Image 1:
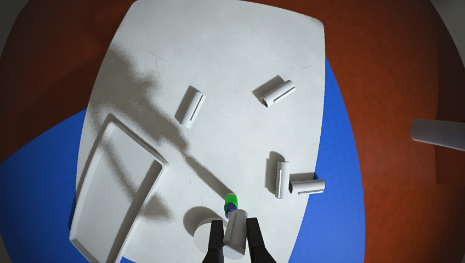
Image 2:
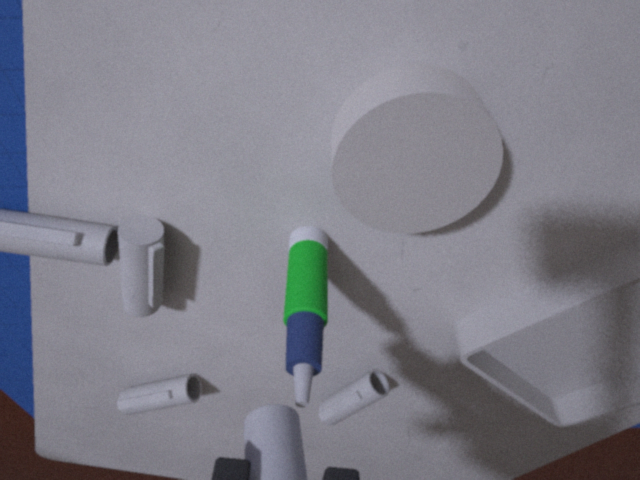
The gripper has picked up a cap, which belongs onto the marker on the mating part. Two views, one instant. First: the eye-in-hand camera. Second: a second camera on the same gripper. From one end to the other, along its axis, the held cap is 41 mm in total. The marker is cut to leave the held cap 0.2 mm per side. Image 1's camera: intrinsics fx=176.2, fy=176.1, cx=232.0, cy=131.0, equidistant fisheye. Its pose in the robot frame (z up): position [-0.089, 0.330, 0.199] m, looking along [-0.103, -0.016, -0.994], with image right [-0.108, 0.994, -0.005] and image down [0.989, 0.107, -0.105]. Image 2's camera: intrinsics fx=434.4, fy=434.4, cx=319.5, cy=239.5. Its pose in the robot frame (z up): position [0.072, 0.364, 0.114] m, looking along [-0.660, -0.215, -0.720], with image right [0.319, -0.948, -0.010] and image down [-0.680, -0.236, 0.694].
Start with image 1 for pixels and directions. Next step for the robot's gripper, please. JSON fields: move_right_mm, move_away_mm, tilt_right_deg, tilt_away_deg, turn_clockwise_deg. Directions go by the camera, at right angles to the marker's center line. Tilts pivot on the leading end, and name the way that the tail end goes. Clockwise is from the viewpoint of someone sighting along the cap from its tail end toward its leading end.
{"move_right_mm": -7.2, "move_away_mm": 3.2, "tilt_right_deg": 7, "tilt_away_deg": -12, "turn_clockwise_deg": 0}
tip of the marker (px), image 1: (230, 218)
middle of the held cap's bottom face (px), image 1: (239, 216)
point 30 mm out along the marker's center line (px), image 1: (229, 235)
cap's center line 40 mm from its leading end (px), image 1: (233, 250)
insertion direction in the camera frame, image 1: [0.01, 0.10, 0.99]
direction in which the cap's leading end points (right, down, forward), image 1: [0.13, -0.10, 0.99]
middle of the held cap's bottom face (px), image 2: (271, 420)
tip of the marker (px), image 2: (302, 404)
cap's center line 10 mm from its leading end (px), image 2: (274, 458)
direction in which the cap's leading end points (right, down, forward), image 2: [-0.16, -0.55, 0.82]
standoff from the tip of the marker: 3.6 mm
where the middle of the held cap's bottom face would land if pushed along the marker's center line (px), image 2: (273, 407)
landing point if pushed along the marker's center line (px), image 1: (239, 214)
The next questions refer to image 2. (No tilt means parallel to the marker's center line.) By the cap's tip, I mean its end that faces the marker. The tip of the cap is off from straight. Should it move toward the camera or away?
toward
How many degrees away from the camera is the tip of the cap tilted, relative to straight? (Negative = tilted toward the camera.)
11°
